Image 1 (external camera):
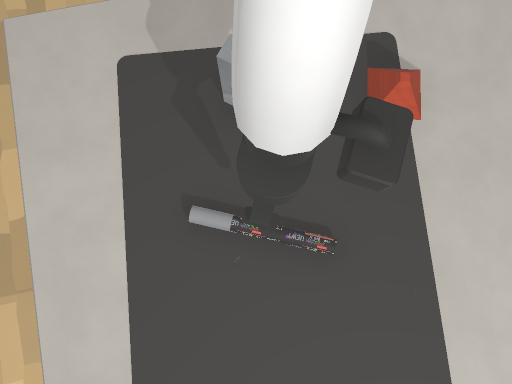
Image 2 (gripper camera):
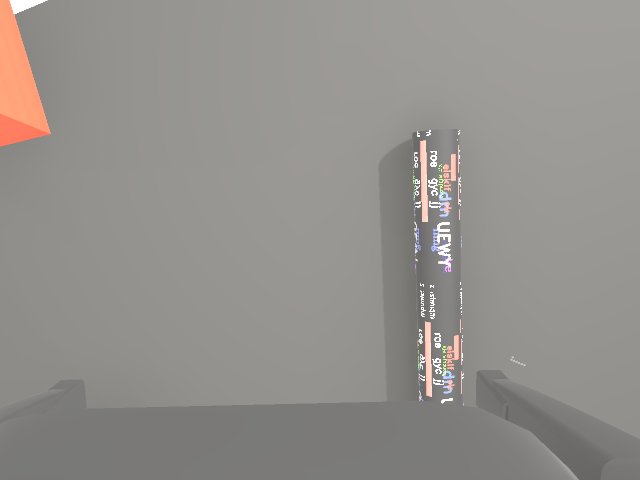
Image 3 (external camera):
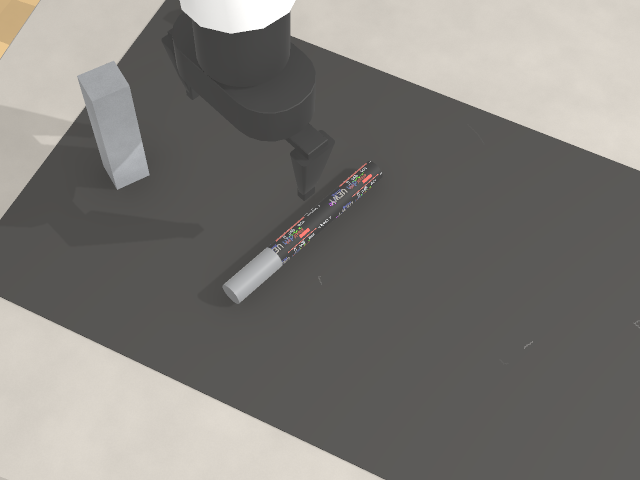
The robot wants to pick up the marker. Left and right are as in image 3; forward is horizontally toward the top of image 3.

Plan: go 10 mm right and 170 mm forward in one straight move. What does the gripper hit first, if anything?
Nothing
